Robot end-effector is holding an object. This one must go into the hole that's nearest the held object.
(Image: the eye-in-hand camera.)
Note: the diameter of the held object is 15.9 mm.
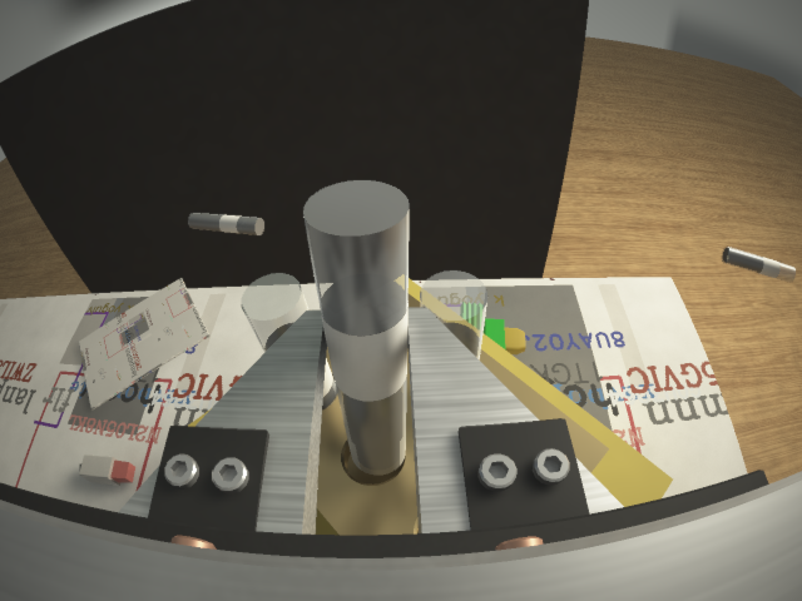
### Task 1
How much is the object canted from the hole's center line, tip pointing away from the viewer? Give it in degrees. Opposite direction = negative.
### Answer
-3
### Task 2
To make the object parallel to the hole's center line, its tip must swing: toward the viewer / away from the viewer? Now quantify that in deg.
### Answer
3° away
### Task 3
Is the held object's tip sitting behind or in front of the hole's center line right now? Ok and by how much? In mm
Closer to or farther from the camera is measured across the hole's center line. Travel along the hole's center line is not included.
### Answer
0 mm
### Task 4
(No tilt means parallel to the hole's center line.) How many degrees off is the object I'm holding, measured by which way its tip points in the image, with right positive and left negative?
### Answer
-5°
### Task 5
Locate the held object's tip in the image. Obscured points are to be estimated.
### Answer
[378, 451]
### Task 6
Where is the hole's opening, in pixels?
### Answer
[372, 455]
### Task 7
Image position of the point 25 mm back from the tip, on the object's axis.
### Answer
[373, 408]
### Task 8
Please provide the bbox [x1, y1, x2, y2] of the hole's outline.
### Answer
[343, 428, 402, 483]
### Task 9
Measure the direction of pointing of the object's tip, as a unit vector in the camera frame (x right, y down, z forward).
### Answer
[0.00, 0.70, 0.71]
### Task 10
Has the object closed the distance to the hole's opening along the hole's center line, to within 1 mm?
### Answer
yes
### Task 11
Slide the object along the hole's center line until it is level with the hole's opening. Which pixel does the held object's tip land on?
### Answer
[378, 452]
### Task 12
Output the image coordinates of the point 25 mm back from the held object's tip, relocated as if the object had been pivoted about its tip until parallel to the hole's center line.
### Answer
[367, 414]
